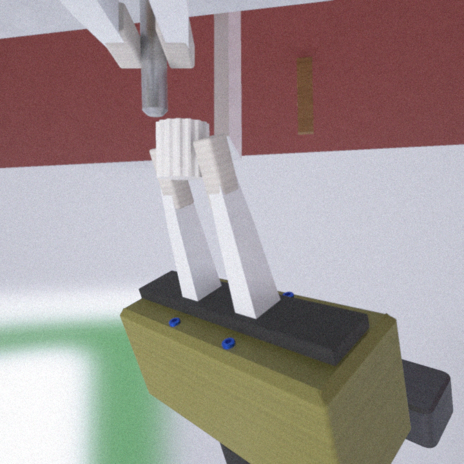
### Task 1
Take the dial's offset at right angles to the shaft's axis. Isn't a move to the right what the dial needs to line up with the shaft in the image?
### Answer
No
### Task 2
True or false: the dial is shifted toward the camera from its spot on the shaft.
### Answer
False
